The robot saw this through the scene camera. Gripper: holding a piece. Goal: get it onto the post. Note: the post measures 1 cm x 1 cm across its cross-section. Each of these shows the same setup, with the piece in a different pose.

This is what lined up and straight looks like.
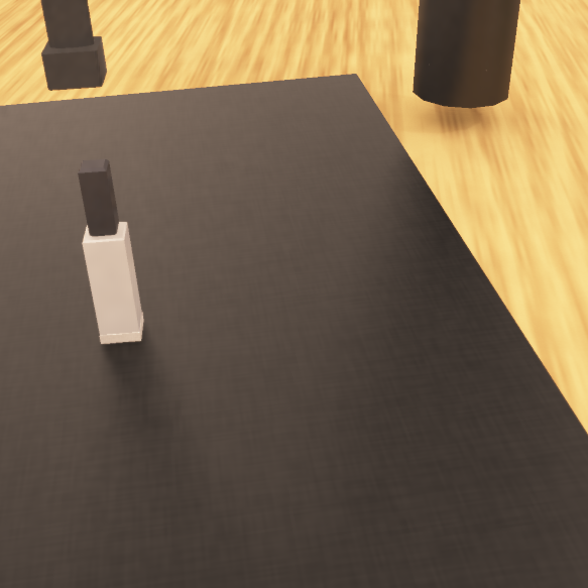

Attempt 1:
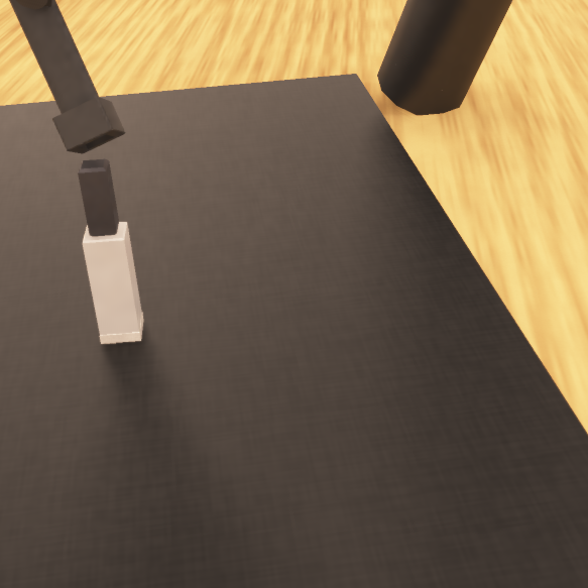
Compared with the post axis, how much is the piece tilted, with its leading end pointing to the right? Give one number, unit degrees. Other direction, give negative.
14.9
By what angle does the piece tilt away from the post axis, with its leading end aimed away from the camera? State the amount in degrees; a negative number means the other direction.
-29.9
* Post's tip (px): (93, 163)
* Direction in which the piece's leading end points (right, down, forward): [0.40, 0.91, 0.11]

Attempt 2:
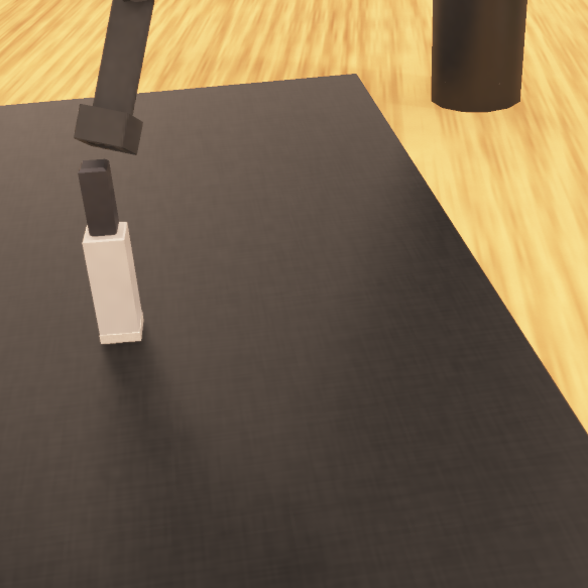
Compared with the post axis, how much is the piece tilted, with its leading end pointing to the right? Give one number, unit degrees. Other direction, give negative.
-20.4
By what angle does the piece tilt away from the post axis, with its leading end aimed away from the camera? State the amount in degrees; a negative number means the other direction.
-24.6
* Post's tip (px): (93, 163)
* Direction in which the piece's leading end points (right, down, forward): [-0.21, 0.97, 0.09]

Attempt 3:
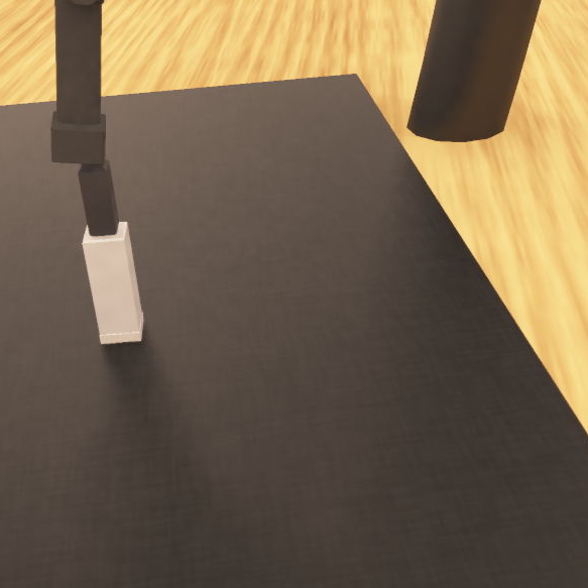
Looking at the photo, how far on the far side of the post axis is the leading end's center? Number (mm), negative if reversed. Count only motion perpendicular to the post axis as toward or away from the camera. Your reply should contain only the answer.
1.1
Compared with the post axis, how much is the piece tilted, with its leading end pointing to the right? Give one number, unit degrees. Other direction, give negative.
-9.5
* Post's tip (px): (93, 163)
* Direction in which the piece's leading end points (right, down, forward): [-0.12, 0.83, 0.55]

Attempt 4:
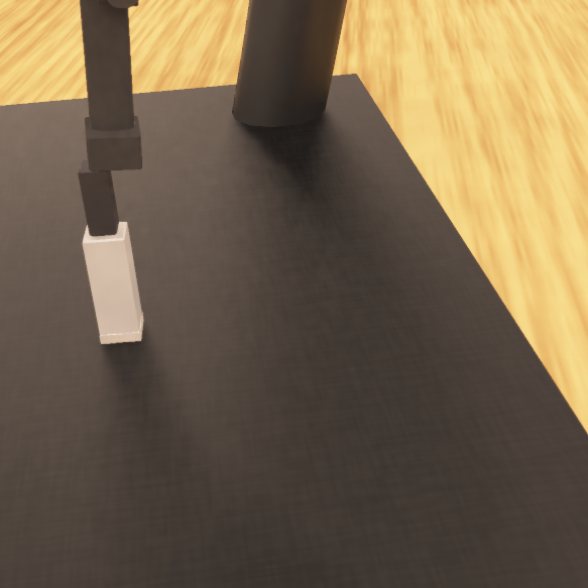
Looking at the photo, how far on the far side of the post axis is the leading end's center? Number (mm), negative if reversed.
-9.0
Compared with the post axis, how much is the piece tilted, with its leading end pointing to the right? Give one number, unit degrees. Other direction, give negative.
-4.9
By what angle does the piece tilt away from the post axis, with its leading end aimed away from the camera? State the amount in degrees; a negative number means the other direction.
4.3
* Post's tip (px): (93, 163)
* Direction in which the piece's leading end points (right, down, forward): [-0.05, 0.80, 0.60]

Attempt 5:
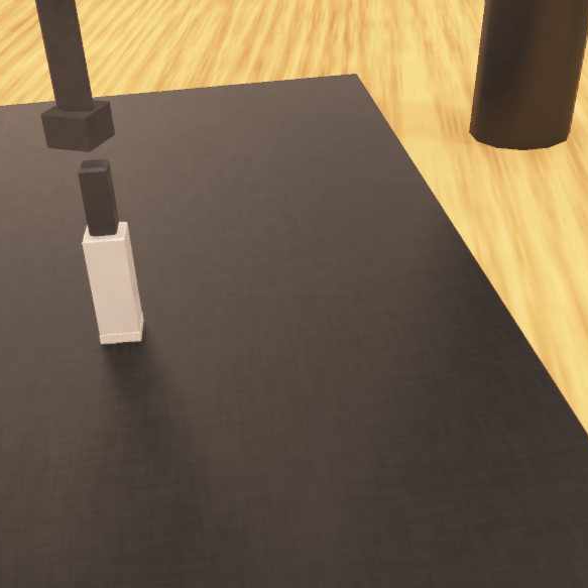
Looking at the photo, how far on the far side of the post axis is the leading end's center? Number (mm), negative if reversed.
5.2
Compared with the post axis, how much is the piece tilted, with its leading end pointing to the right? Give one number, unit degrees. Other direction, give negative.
0.5
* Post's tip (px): (93, 163)
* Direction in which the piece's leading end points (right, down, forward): [0.06, 0.83, 0.55]

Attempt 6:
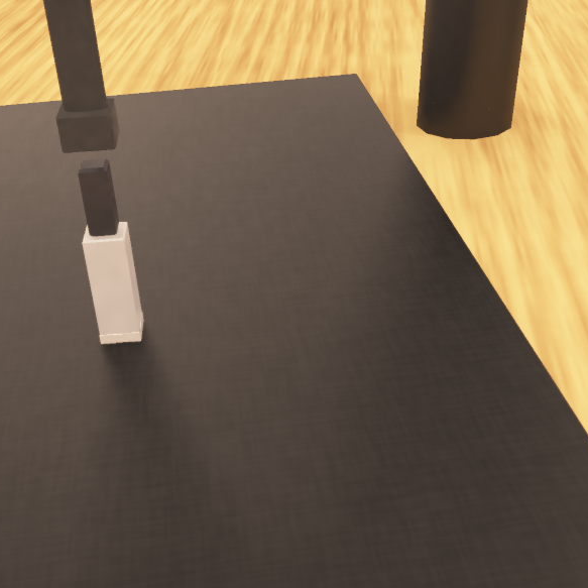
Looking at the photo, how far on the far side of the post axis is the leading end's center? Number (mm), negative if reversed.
-4.7
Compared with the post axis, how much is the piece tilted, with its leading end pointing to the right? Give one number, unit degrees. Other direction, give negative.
0.0
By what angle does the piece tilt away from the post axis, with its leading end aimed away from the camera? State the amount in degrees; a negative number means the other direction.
0.0
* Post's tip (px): (93, 163)
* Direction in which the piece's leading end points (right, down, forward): [0.05, 0.83, 0.55]

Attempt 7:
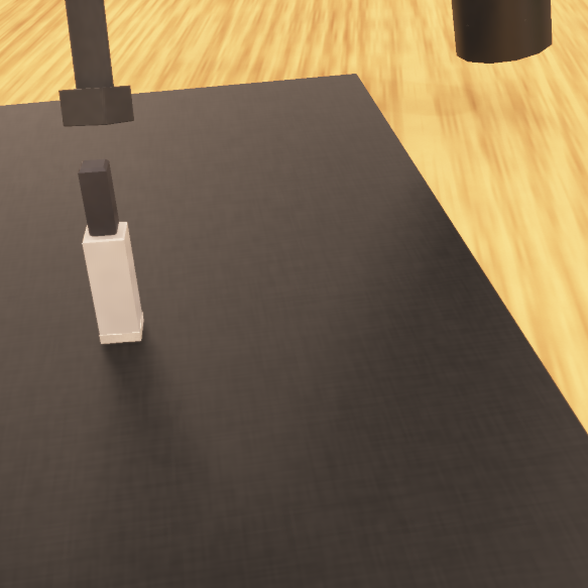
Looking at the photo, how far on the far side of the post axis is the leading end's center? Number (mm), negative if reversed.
-3.1
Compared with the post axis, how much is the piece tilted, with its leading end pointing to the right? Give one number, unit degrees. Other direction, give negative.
-2.8
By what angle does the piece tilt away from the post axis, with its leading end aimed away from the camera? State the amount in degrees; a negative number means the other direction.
-15.9
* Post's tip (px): (93, 163)
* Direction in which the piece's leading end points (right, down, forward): [0.06, 0.95, 0.30]
